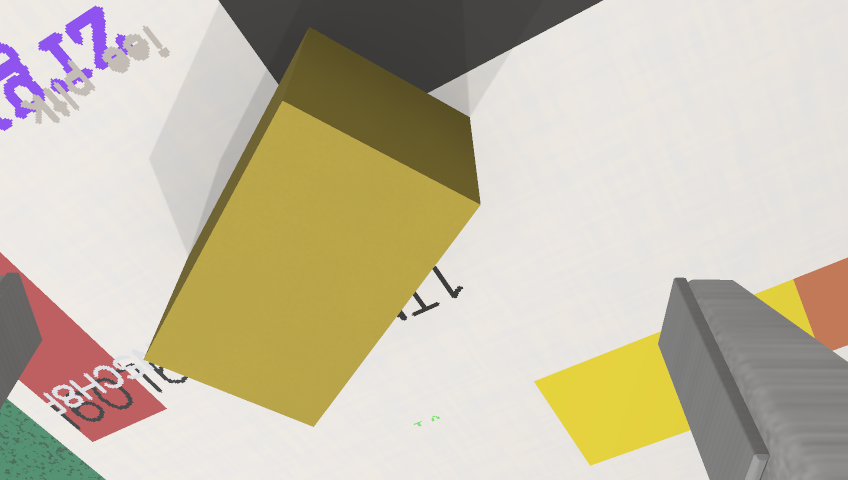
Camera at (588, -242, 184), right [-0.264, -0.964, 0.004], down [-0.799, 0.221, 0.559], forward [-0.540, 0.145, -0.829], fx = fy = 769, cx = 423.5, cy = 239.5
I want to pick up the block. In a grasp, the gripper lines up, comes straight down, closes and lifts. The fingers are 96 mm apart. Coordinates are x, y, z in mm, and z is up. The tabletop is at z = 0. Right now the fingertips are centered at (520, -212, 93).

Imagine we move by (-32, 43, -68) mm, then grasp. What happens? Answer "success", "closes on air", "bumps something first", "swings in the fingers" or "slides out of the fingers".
success
